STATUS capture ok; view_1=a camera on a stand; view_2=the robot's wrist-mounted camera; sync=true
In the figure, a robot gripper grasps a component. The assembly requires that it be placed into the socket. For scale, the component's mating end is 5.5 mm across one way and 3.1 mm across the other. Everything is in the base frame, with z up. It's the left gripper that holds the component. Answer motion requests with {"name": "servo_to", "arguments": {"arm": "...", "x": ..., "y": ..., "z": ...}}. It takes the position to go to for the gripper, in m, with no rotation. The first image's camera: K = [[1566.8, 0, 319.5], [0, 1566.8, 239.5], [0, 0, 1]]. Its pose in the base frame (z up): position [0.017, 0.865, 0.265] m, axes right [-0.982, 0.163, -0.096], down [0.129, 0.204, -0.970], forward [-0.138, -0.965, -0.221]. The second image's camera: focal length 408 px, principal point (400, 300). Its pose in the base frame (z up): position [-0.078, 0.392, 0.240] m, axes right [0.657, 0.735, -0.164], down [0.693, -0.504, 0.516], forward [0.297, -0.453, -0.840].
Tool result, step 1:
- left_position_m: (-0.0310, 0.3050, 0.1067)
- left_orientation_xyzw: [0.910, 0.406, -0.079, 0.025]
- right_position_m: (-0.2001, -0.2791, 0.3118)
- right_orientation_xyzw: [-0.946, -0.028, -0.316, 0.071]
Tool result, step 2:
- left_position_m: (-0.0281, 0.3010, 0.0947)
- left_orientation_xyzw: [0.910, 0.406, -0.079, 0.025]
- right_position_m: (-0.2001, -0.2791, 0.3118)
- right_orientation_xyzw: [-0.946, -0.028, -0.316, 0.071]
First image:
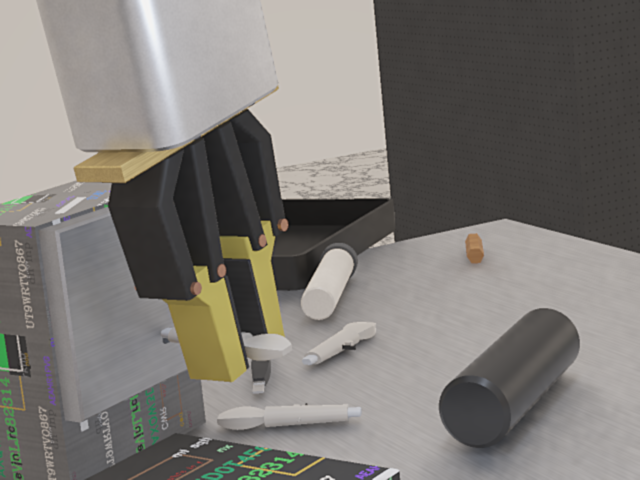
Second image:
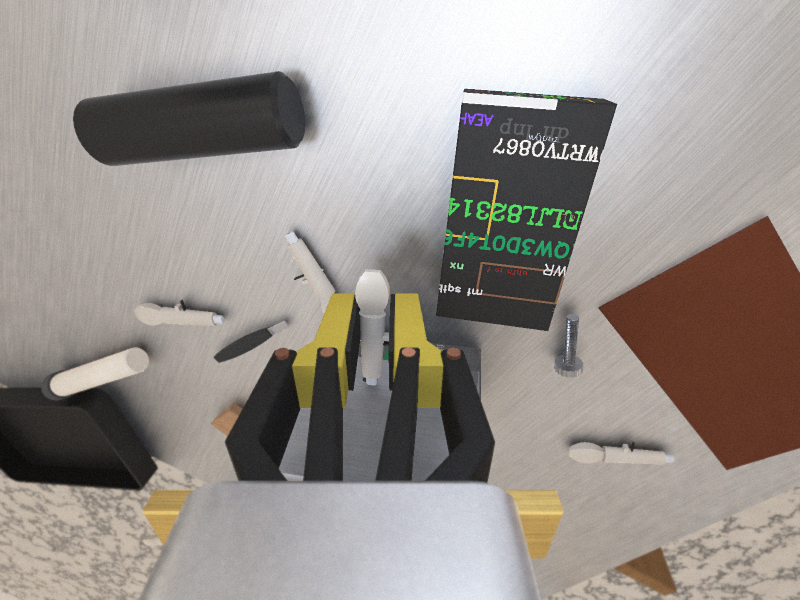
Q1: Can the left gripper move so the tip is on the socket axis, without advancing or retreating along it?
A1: {"name": "servo_to", "arguments": {"arm": "left", "x": -0.0295, "y": 0.2995, "z": 0.0917}}

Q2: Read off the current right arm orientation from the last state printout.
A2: [-0.946, -0.028, -0.316, 0.071]

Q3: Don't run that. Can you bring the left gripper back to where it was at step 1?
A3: {"name": "servo_to", "arguments": {"arm": "left", "x": -0.0310, "y": 0.3050, "z": 0.1067}}
